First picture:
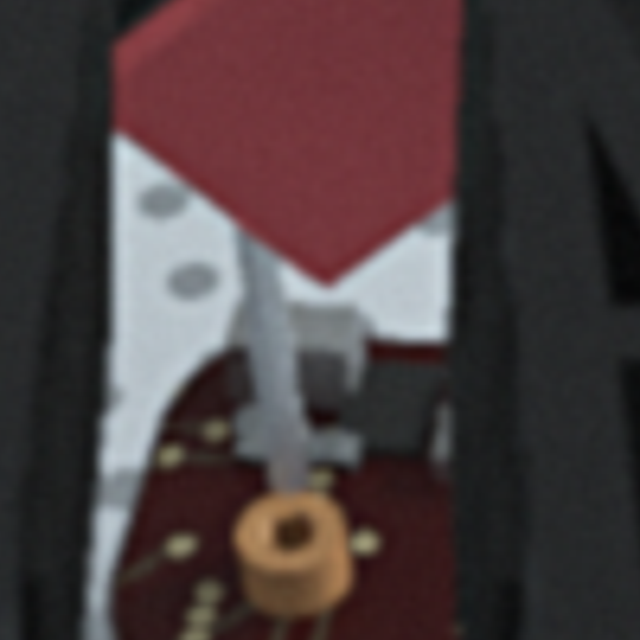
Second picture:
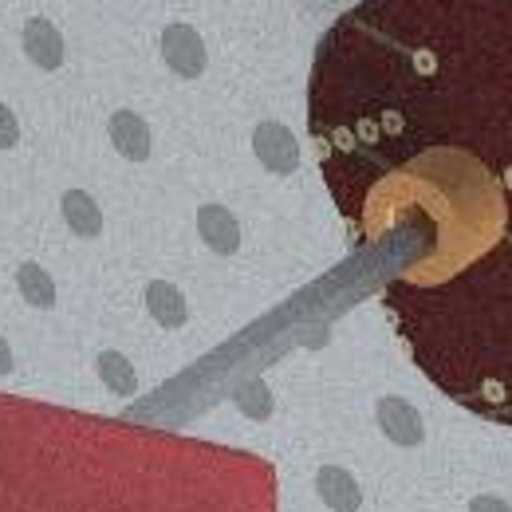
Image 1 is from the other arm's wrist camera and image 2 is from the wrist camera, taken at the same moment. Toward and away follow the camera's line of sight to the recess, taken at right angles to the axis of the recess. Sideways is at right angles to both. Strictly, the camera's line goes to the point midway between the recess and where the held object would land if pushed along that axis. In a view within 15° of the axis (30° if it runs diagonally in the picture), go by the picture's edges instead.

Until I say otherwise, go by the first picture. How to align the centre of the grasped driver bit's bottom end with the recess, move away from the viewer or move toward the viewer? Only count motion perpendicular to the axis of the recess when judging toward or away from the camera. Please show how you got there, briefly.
The first picture: tip at [291, 483], recess at [290, 531]
The second picture: tip at [407, 242], recess at [413, 230]
Let g be the gap along the axis, d the offset away from the first picture's camera, and s the offset to the right in the first picture
s ≈ 0.5 mm
In the first picture it looks 3.3 mm out along the axis: 0.7 g + 0.72 d = 3.3
In the second picture it looks 0.7 mm out along the axis: 0.68 g - 0.73 d - 0.05 s = 0.7
Solving: g = 2.9 mm, d = 1.7 mm
Final answer: Toward
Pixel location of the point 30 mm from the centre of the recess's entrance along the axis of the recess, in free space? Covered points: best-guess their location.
[243, 212]
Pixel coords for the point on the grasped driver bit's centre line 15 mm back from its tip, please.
[268, 327]
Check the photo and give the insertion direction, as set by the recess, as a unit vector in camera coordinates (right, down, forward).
[0.06, 0.79, 0.61]
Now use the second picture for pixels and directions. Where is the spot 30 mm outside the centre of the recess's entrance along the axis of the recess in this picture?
[98, 447]
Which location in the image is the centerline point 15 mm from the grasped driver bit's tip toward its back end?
[256, 347]
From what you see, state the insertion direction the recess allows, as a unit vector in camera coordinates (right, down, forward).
[0.65, -0.45, 0.61]
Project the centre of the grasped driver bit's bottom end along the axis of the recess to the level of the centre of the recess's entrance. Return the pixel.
[434, 223]
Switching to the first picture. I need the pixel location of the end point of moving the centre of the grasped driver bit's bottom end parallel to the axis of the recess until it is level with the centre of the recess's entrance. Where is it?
[295, 512]
